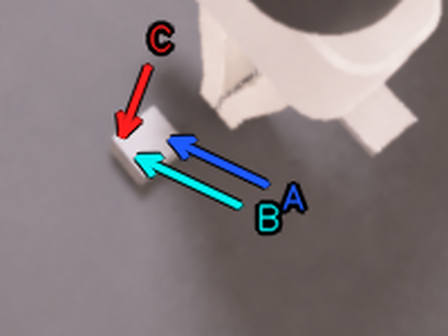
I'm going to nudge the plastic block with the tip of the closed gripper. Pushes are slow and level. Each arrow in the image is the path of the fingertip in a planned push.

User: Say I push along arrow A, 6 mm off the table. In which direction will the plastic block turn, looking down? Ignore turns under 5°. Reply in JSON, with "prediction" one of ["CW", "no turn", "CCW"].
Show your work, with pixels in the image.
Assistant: The push goes from (265, 184) to (172, 140).
In the image, it goes mostly left.
The center of mass is at (146, 146).
The push's line passes above the center of mass.
Pushing left, above the center of mass, turns it counterclockwise.
Answer: {"prediction": "CCW"}
